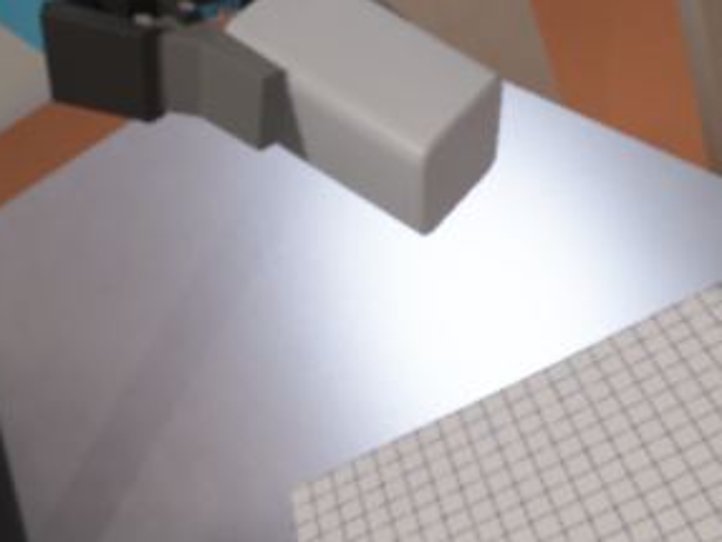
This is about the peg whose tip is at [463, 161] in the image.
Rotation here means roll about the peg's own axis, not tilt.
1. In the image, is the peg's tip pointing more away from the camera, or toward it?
toward
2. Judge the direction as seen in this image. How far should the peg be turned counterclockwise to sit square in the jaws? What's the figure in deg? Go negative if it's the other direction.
-19.4
